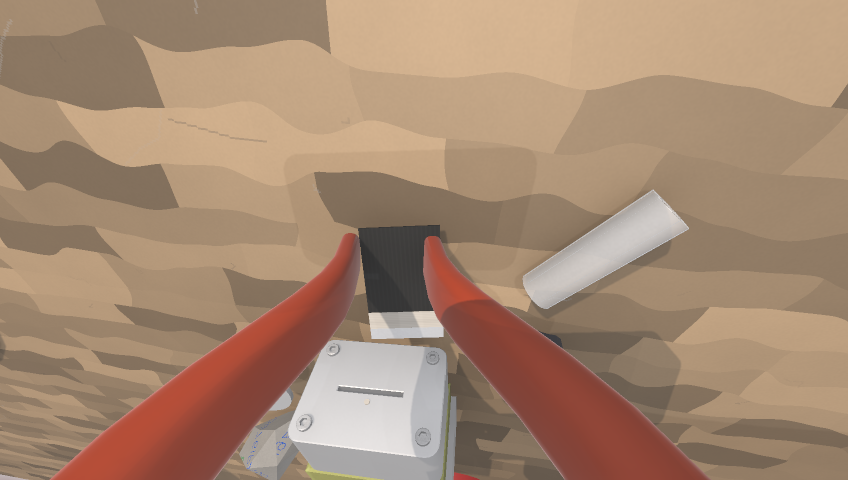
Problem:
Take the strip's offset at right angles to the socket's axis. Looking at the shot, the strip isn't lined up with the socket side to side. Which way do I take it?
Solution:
Left
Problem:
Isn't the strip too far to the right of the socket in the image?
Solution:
Yes
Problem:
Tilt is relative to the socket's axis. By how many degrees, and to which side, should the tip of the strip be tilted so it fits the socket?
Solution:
6° to the right
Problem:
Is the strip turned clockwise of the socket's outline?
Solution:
No.
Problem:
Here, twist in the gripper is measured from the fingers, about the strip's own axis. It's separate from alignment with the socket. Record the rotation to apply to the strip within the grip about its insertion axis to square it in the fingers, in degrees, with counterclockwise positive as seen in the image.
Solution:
+6°
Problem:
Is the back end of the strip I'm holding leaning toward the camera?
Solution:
No.
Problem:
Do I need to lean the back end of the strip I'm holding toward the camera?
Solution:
Yes.
